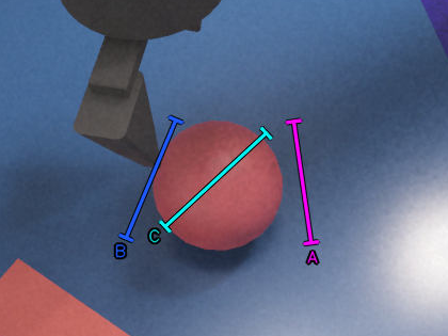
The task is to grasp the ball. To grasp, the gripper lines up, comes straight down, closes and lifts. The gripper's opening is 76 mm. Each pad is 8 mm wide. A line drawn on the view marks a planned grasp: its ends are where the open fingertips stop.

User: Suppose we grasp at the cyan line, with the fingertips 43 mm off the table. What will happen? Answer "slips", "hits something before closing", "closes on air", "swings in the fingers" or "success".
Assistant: success
